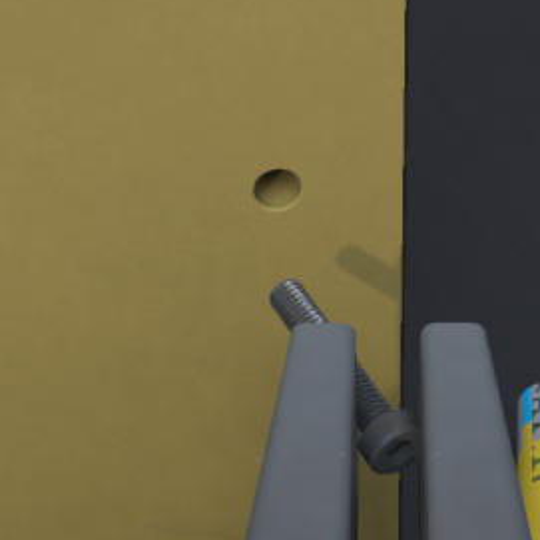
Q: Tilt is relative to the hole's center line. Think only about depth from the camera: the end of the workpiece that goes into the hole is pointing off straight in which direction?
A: Toward the camera
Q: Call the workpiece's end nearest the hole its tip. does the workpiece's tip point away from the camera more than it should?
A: no
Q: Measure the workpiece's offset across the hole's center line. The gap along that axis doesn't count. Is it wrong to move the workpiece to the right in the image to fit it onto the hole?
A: No
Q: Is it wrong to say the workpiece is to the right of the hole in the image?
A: Yes
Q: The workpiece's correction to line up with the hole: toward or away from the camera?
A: Away
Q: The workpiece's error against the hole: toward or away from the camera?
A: Toward
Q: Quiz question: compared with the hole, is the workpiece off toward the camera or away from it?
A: Toward it
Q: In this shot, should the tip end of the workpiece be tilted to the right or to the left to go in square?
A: It should be tilted to the right.
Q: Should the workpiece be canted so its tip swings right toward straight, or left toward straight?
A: Right
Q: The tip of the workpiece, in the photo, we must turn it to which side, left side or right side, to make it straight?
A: right
